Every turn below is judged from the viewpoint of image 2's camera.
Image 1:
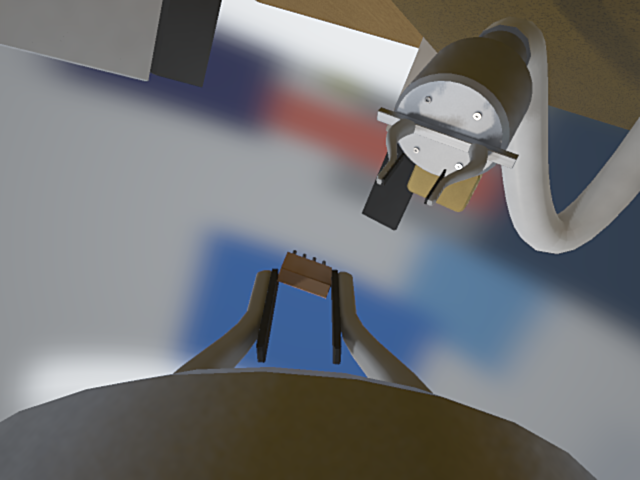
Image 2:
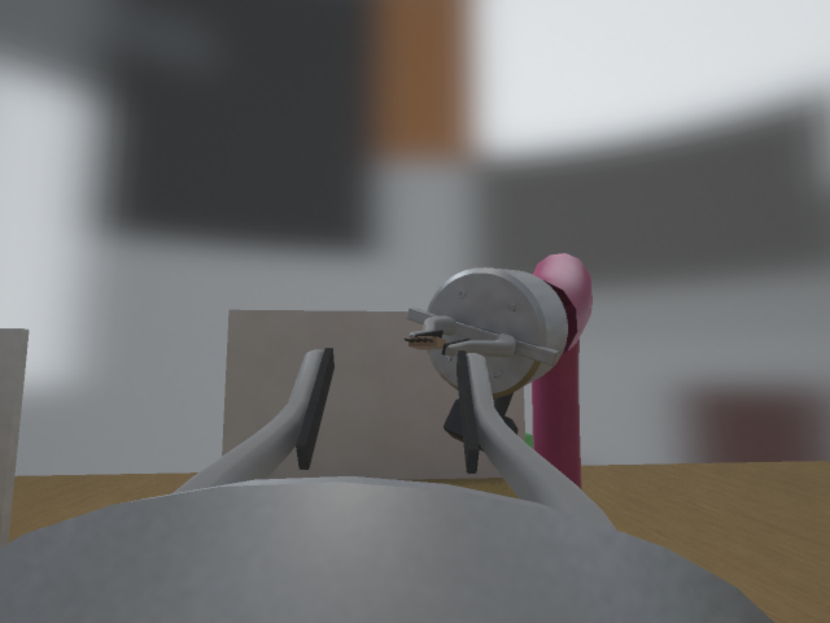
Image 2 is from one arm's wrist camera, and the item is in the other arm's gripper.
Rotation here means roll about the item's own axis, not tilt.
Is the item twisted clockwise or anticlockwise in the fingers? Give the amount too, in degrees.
Anticlockwise, 19°

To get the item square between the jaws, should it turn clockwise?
Yes
